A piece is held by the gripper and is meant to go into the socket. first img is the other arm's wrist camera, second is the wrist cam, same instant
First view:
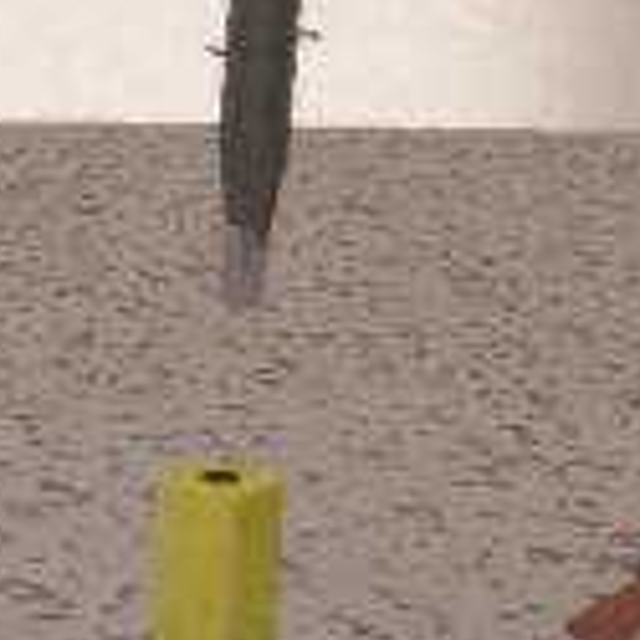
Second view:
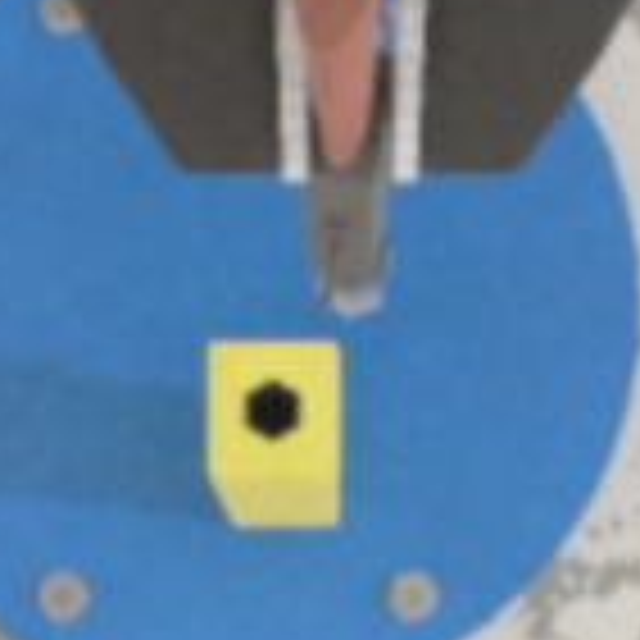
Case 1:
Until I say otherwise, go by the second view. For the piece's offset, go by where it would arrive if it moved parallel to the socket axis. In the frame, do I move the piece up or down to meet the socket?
down
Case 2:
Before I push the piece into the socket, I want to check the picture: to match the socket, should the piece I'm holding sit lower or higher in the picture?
lower
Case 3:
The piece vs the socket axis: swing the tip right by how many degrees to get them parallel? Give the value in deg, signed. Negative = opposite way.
-1
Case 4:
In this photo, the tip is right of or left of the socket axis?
right
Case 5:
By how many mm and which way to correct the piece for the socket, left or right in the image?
7.4 mm left
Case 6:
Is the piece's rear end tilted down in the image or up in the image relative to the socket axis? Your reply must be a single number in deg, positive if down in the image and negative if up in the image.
-1
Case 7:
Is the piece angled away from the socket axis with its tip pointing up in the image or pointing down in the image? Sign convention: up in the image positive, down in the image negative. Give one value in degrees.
-1
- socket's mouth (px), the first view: [221, 477]
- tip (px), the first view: [241, 303]
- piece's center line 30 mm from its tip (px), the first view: [259, 64]
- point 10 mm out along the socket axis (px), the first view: [224, 405]
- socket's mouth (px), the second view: [272, 410]
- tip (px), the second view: [353, 282]
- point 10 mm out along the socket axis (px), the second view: [269, 394]
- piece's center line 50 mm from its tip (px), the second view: [346, 95]
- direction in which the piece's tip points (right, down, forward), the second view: [0.02, 0.06, 1.00]
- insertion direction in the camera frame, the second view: [0.00, 0.03, 1.00]
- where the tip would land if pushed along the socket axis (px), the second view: [351, 338]
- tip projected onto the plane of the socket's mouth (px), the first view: [231, 503]
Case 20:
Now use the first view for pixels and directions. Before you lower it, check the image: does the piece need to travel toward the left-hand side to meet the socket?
Yes
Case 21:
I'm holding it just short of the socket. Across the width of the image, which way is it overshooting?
To the right.
